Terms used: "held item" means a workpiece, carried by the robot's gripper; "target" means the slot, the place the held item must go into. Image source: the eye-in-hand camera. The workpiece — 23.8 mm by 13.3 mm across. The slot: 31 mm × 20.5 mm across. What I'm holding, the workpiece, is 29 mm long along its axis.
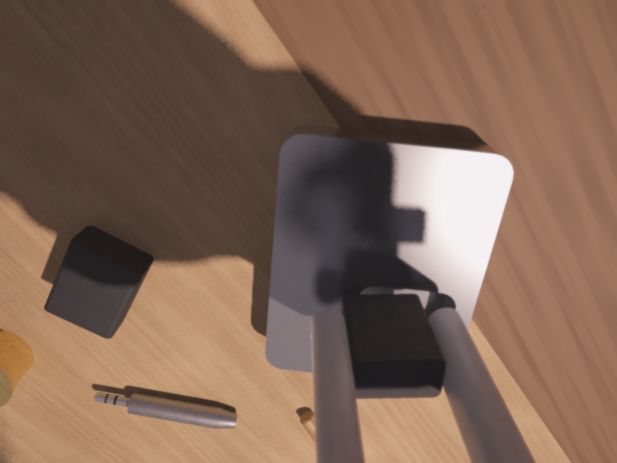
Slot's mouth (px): (403, 317)
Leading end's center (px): (379, 311)
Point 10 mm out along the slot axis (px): (408, 336)
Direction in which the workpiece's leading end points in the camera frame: [-0.02, -0.45, 0.89]
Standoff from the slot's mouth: 1 mm
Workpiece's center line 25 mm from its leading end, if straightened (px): (389, 365)
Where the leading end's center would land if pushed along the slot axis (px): (379, 309)

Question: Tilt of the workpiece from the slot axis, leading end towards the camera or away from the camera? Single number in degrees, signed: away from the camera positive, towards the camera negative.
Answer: -4

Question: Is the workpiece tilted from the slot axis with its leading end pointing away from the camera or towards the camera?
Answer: Towards

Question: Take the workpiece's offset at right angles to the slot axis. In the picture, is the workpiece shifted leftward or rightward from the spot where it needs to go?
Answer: It's shifted leftward.

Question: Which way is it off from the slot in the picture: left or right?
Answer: Left

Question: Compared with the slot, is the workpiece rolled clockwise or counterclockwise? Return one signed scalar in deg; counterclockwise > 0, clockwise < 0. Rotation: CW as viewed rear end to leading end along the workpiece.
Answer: 6

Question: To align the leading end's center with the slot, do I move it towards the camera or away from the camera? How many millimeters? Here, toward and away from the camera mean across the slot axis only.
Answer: Away, 5 mm

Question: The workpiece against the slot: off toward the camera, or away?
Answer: toward the camera

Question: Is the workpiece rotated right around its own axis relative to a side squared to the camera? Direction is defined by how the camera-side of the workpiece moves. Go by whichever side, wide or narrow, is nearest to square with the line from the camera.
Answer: Yes

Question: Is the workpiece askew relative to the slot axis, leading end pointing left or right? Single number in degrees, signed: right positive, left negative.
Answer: -3
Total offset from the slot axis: 8 mm
